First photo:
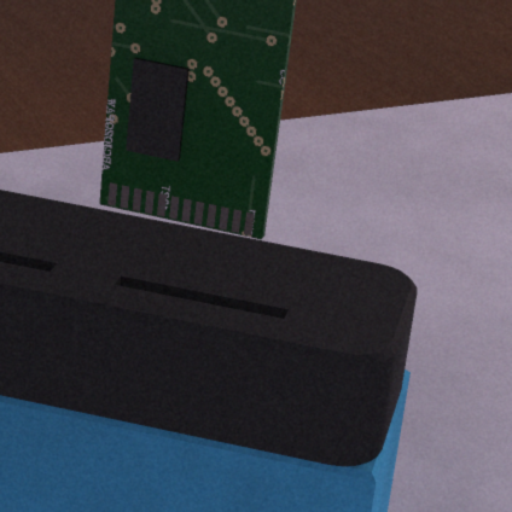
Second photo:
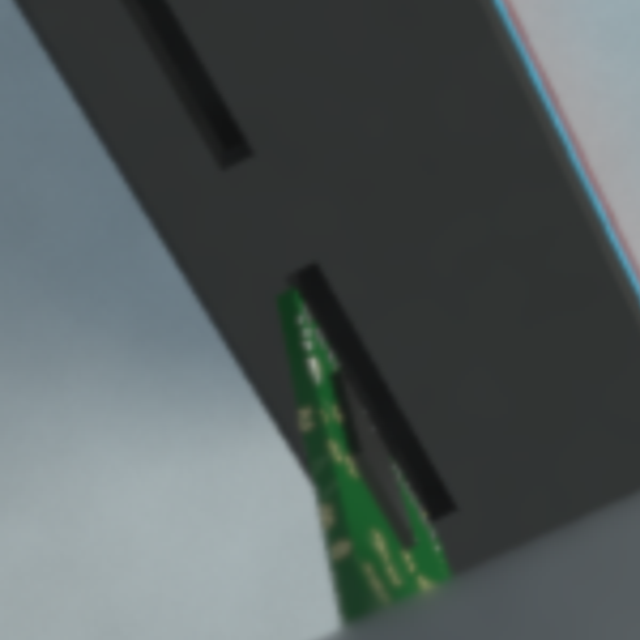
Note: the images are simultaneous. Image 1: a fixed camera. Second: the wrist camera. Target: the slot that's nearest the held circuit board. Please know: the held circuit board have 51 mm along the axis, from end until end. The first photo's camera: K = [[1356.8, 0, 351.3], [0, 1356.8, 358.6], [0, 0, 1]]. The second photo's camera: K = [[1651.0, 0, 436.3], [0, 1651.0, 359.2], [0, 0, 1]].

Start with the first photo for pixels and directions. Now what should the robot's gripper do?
Swing the held circuit board's rear end 2° to the left and 5° nearer to the camera, pivoting on its tip. Move the held circuit board 3.9 mm to the right and 1.3 mm nearer to the camera. Then push it straight in.
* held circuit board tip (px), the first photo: [181, 220]
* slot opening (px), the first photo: [201, 297]
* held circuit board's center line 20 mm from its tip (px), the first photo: [194, 95]
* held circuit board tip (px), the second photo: [360, 422]
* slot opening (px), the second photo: [374, 398]
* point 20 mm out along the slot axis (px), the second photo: [384, 506]
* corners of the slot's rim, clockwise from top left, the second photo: [283, 277], [316, 261], [459, 510], [428, 524]
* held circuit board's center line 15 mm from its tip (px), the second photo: [383, 507]
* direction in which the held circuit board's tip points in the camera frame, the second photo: [-0.16, -0.38, 0.91]
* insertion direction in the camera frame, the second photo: [-0.07, -0.41, 0.91]
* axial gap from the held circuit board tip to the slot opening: 12.5 mm
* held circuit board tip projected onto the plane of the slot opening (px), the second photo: [356, 360]
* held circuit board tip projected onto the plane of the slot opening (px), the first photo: [177, 291]
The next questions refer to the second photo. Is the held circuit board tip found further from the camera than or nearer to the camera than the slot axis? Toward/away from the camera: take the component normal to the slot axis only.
nearer
